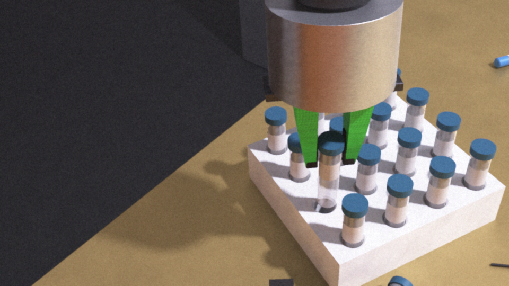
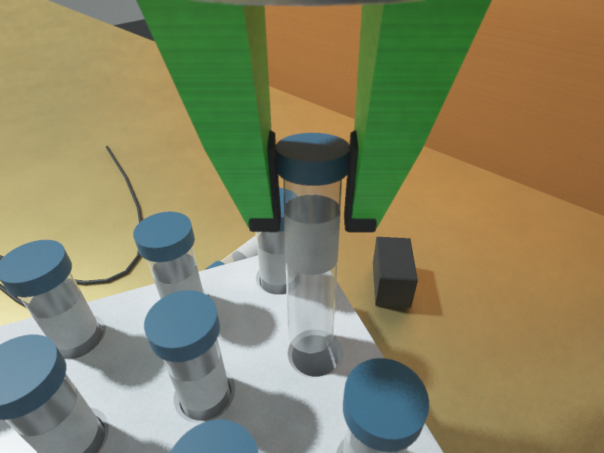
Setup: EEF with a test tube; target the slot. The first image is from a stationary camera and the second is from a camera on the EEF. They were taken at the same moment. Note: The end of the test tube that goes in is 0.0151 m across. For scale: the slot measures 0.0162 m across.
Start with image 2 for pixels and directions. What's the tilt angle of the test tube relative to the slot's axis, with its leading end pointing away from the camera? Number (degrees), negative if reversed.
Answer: -6

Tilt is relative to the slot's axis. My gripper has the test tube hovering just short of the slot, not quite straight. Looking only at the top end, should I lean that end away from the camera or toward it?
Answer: Toward the camera.

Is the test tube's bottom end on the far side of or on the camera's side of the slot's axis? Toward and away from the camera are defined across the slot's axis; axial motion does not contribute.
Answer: Far side

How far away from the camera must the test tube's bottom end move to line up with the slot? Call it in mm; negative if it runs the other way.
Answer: -1.9

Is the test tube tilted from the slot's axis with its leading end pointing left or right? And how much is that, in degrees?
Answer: 0°

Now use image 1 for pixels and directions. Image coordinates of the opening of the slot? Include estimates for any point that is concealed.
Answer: [324, 204]

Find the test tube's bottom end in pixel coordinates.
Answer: [327, 200]

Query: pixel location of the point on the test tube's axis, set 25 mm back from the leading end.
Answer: [328, 179]

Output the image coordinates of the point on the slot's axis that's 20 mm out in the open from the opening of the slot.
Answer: [324, 186]

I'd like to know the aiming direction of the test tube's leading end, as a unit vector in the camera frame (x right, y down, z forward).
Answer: [0.05, 0.67, 0.74]

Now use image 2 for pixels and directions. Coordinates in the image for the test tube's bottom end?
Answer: [310, 336]

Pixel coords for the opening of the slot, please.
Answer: [315, 352]

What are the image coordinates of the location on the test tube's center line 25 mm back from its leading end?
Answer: [311, 279]

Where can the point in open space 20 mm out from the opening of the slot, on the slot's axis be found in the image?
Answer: [316, 315]

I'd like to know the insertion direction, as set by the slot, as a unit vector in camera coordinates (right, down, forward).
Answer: [0.00, 0.77, 0.64]

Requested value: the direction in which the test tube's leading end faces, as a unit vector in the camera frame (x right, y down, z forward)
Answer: [0.00, 0.84, 0.55]

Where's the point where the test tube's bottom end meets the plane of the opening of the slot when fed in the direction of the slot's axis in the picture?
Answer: [310, 347]

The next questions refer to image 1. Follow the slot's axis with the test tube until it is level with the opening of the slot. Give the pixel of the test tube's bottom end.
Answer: [326, 206]

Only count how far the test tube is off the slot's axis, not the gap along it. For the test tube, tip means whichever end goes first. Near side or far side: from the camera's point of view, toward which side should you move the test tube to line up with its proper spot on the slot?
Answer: Far side

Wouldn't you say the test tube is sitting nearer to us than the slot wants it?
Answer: Yes
